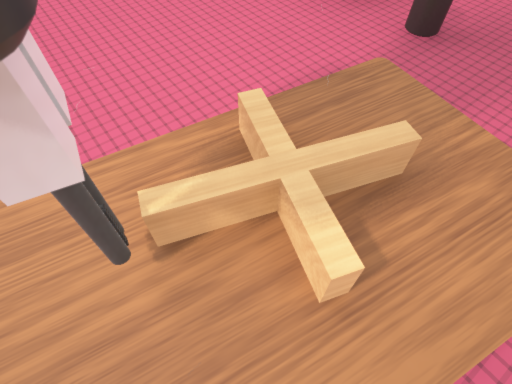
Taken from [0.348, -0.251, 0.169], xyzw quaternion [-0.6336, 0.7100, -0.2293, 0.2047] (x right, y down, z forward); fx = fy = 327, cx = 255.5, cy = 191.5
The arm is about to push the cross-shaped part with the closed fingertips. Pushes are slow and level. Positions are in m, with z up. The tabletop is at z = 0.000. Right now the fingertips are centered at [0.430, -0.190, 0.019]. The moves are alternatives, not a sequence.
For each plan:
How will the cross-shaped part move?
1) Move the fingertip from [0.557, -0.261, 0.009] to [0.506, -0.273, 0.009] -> It slides along with almost no turn.
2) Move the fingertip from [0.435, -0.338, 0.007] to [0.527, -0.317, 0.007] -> It slides, and turns counterclockwise by about 45° (seen from above).
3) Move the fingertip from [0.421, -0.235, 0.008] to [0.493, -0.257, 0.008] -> It slides, and turns clockwise by about 40° (seen from above).
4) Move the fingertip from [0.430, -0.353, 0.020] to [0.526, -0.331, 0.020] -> It slides, and turns counterclockwise by about 40° (seen from above).
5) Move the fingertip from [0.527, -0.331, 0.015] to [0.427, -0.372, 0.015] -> It slides, and turns clockwise by about 35° (seen from above).
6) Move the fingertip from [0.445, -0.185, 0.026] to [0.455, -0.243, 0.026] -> It slides along with almost no turn.
